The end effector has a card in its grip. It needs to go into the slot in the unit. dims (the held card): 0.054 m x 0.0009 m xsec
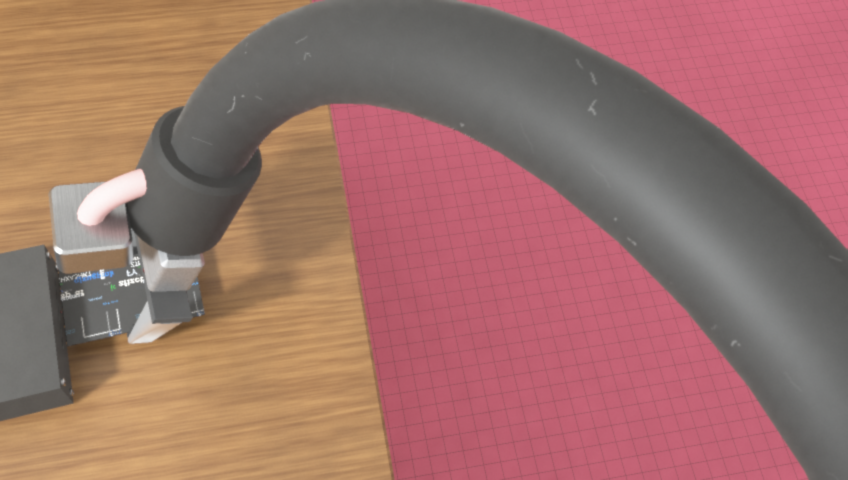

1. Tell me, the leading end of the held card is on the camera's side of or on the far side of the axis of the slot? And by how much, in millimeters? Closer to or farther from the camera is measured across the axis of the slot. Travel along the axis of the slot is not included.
Unclear from this view: somewhere between 6 mm to the camera's side and 7 mm to the far side. A closer look or another angle would help.

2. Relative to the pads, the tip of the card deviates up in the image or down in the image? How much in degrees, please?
1 deg up

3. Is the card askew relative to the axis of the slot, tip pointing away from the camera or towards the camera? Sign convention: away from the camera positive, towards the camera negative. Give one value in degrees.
0
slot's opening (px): [58, 309]
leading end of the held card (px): [62, 308]
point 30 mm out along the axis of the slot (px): [106, 298]
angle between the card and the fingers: 64 deg
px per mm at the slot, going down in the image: 1.6
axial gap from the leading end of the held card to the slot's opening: 3 mm
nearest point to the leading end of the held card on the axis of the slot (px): [62, 308]
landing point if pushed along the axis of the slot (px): [58, 309]
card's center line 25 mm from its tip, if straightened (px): [102, 299]
